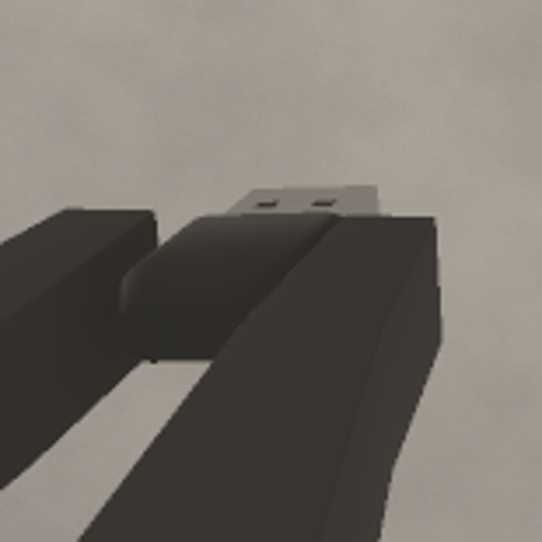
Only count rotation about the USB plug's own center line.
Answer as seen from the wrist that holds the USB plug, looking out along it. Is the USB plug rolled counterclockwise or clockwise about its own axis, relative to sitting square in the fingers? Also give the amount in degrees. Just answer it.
3° counterclockwise
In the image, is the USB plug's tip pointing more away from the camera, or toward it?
away
